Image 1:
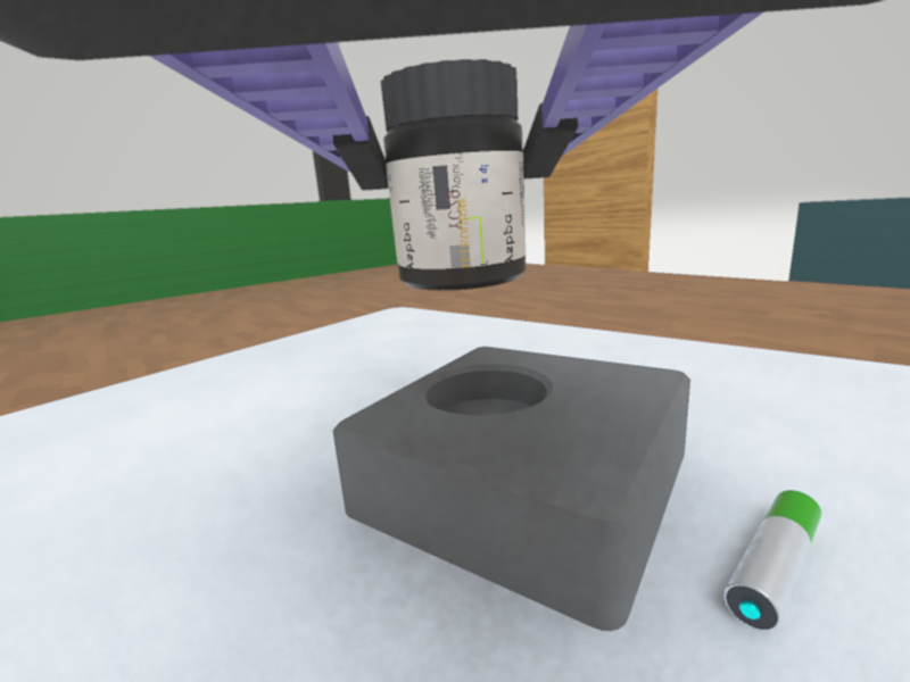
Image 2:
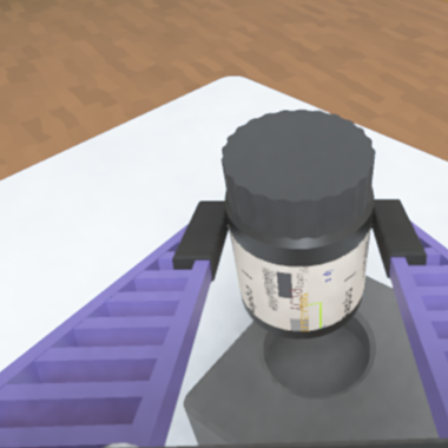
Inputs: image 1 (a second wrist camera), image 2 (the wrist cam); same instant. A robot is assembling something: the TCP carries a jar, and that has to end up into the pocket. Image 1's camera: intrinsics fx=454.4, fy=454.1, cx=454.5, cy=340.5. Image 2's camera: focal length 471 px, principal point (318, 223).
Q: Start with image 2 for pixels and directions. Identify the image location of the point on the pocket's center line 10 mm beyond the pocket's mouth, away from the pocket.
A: (317, 328)

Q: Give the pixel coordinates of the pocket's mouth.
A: (317, 343)

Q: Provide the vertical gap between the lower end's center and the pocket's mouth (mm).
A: 38.8 mm

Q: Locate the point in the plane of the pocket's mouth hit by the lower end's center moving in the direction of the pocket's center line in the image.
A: (303, 354)

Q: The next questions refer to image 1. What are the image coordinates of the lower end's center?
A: (463, 278)

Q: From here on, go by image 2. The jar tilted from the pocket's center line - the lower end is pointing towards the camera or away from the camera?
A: away

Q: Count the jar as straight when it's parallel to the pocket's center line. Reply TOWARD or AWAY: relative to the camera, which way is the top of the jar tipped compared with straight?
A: TOWARD

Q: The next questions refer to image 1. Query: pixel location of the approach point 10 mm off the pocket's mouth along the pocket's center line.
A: (483, 358)

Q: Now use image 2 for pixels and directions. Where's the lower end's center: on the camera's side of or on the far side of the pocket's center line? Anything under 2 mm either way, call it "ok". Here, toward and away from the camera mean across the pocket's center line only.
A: camera's side

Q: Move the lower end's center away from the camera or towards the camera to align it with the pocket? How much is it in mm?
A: away, 4.9 mm

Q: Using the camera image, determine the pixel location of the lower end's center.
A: (302, 289)

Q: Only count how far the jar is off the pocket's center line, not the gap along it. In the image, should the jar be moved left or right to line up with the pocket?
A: Right

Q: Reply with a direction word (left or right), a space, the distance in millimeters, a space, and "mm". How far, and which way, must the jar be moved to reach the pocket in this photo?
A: right 5.3 mm

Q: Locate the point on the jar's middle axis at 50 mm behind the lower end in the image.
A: (299, 168)

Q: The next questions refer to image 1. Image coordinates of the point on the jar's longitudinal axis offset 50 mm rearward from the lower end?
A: (450, 101)

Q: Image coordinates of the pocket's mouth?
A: (485, 386)

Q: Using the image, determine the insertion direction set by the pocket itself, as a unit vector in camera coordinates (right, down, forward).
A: [0.07, 0.96, 0.28]

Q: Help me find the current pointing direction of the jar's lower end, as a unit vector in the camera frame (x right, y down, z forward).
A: [0.08, 0.95, 0.31]

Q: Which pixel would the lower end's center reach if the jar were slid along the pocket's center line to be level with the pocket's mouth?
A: (470, 392)
